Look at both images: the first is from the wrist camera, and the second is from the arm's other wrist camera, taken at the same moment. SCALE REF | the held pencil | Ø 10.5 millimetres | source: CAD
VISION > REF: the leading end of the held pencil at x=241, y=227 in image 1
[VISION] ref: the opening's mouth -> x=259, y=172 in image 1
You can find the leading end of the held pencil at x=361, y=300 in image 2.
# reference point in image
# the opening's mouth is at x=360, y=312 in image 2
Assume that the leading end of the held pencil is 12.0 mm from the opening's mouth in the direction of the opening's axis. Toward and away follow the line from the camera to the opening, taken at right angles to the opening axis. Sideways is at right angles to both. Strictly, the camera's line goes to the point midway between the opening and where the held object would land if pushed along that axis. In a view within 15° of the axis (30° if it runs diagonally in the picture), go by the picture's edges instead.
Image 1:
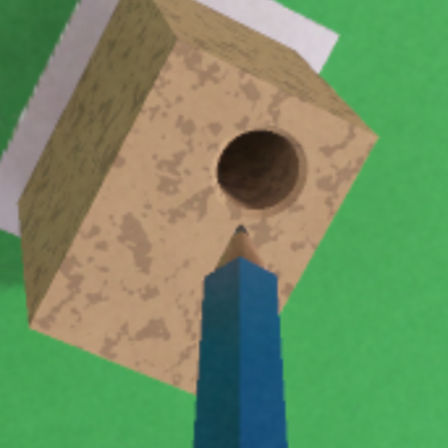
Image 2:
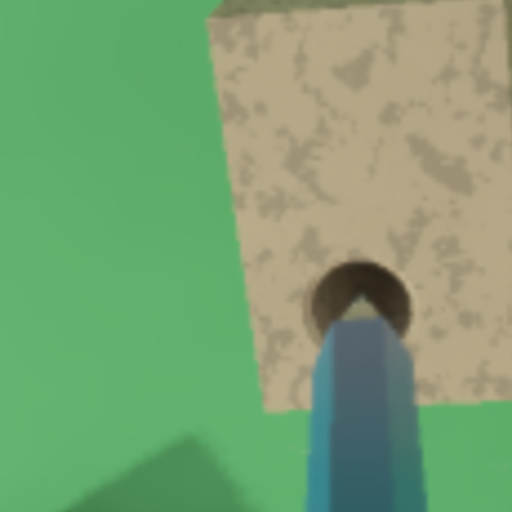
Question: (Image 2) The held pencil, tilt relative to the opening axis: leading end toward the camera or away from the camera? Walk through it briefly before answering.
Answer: Leading end at x=361, y=300
50 mm back along its center line: x=364, y=441
If it were straight, that would be at x=288, y=489
The difference has a component of 68.9 px toward the camera
At about 9.48 px/mm, that's 68.9 / 9.48 = 7.3 mm
Its back end leans asin(7.3 / 50) = 8° that way, so its leading end points away from the camera
So: away
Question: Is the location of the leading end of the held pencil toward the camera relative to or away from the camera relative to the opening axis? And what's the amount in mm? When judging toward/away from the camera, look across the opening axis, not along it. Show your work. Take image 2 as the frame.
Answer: Image 2: leading end at x=361, y=300, opening at x=360, y=312
Image 1: leading end at x=241, y=227, opening at x=259, y=172
Let g be the gap along the axis, d the offset away from image 2's camera, and s the offset to the right in image 2
s ≈ -0.5 mm
In image 2 it looks -1.3 mm out along the axis: 0.39 g + 0.92 d = -1.3
In image 1 it looks -6.3 mm across the axis (right is positive): 1.0 d - 0.09 s = -6.3
Solving: g = 11.6 mm, d = -6.3 mm
So: 6.3 mm toward
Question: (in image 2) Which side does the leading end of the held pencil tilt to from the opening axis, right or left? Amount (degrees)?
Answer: 6° left
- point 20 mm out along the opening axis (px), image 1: x=287, y=217
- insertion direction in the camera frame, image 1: [-0.18, -0.33, 0.93]
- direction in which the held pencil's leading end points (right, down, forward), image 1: [0.00, -0.33, 0.94]
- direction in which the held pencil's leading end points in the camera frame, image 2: [-0.02, -0.43, 0.90]
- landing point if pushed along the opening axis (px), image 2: x=375, y=265
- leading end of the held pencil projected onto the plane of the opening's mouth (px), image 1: x=226, y=200
